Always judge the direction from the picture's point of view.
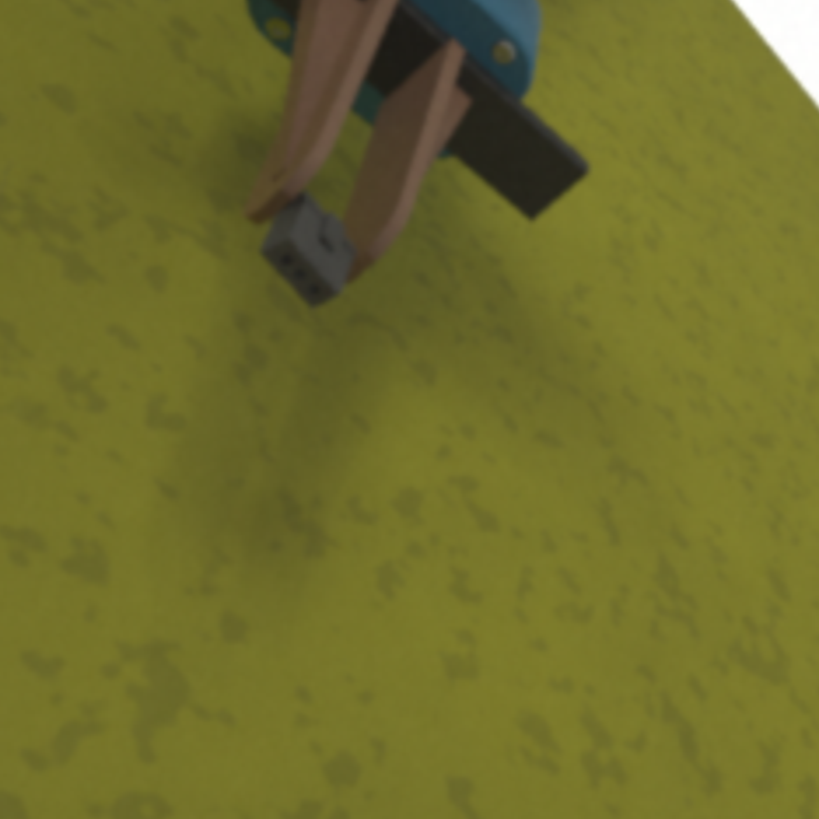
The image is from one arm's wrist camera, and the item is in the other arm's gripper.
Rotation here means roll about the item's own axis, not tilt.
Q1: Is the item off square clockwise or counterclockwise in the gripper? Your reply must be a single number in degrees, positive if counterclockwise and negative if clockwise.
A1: -13.8
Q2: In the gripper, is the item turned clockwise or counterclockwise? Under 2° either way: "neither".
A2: Clockwise
